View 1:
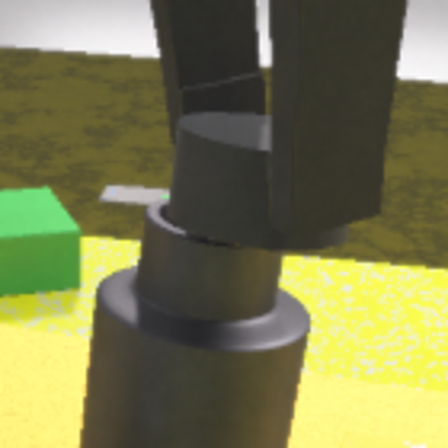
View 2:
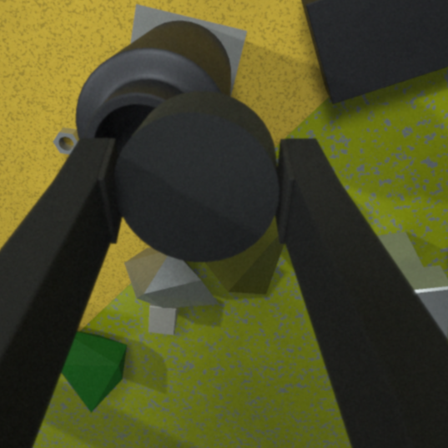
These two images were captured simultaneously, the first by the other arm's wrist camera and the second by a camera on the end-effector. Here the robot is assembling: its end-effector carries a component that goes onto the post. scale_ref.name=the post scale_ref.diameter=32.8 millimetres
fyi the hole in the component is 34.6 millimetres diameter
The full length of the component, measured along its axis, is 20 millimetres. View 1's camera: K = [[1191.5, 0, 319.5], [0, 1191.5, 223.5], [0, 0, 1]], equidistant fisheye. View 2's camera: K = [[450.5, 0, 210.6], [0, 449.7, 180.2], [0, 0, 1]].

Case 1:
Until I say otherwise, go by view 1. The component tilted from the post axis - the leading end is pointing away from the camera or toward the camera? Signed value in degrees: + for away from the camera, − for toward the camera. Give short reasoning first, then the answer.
If it were straight, the component would be seen about 72° from end-on
It's seen about 75° from end-on
Its rear end leans 75 - 72 = 3° away from the camera, so its leading end points toward the camera
Final answer: -3

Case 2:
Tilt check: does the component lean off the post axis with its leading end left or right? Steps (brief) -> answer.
Leading end at [257, 223]
10 mm back along its center line: [263, 177]
If it were straight, that would be at [265, 178]
The difference has a component of 1.3 px left
At about 4.79 px/mm, that's 1.3 / 4.79 = 0.3 mm
Its rear end leans asin(0.3 / 10) = 2° that way, so its leading end points right
Final answer: right

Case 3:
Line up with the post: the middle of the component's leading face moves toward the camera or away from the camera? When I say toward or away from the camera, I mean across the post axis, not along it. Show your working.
View 1: leading end at [257, 223], post at [216, 218]
View 2: leading end at [204, 160], post at [140, 150]
Let g be the gap along the axis, d the offset away from view 1's camera, and s the offset to the right in view 1
s ≈ 8.9 mm
In view 1 it looks 0.3 mm out along the axis: 0.95 g + 0.31 d - 0.01 s = 0.3
In view 2 it looks 16.5 mm across the axis (right is positive): -1.0 d + 0.02 s = 16.5
Solving: g = 5.7 mm, d = -16.3 mm
Final answer: away
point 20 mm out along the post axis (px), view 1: [230, 133]
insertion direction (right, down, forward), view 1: [-0.17, 0.94, 0.30]
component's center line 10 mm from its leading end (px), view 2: [200, 175]
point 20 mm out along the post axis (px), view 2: [125, 179]
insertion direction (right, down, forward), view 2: [0.04, -0.42, 0.91]
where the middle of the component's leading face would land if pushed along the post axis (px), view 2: [205, 153]
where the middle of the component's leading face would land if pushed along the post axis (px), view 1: [253, 248]
